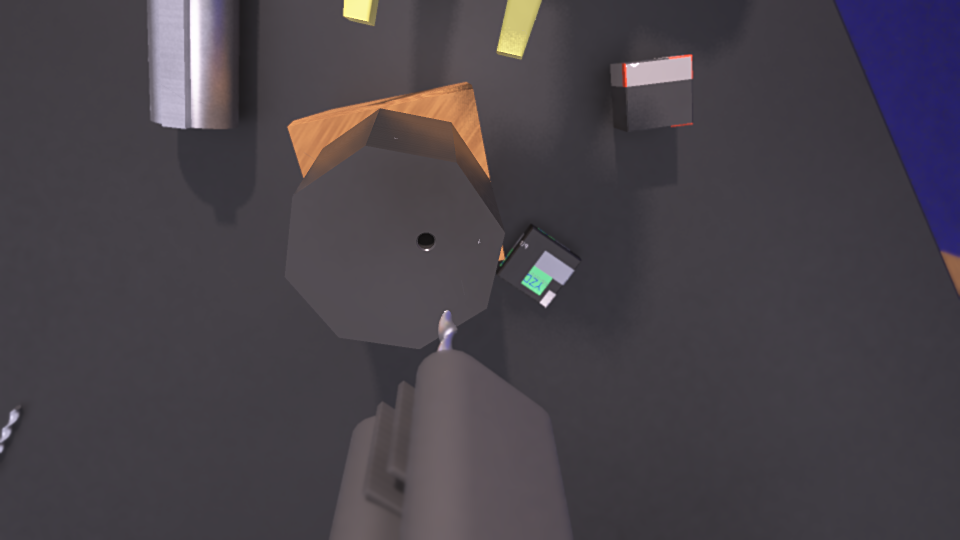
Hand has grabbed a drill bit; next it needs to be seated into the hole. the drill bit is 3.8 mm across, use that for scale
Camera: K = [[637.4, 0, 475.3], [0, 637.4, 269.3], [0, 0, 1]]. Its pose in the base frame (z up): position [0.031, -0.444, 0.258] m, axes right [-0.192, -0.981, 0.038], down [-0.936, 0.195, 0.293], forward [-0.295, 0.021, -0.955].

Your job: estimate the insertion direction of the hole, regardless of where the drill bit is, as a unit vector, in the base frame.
[0.13, 0.00, -0.99]
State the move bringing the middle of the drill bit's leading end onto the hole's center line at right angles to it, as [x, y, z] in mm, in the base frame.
[4.7, 3.6, 0.6]
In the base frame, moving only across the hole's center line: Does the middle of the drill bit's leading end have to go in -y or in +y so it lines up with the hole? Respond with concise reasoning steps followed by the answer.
Move right ≈ -4.5 mm, along [-0.19, -0.98, -0.03]
Move away from the camera ≈ -4.0 mm, along [-0.97, 0.20, -0.13]
y: -4.5 × -0.98 + -4.0 × 0.2 = 3.6 mm
=> +y
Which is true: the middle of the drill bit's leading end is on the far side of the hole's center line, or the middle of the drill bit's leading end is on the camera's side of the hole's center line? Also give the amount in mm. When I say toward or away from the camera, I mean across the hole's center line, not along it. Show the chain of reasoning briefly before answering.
Leading end at (448, 318), hole at (426, 241)
Gap along the axis ≈ 30.3 mm
Pushed straight in, it lands at (445, 256)
Its miss has a component of 15.4 px away from the camera
Scale that way ≈ 3.86 px/mm
Offset = 15.4 / 3.86 = 4.0 mm
=> Far side, 4.0 mm
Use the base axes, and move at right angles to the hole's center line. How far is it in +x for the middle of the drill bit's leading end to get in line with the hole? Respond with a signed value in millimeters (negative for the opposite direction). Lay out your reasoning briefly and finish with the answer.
Move right ≈ -4.5 mm, along [-0.19, -0.98, -0.03]
Move away from the camera ≈ -4.0 mm, along [-0.97, 0.20, -0.13]
x: -4.5 × -0.19 + -4.0 × -0.97 = 4.7 mm
=> 4.7
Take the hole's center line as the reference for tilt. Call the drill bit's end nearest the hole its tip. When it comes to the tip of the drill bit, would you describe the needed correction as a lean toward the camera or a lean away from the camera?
Away
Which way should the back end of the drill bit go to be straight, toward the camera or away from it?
Toward the camera, by 2°.
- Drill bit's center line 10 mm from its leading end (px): (447, 346)
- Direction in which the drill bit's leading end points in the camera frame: [-0.02, -0.46, 0.89]
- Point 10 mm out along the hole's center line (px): (425, 258)
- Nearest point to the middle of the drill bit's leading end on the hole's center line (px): (425, 300)
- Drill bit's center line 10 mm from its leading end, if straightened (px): (449, 344)
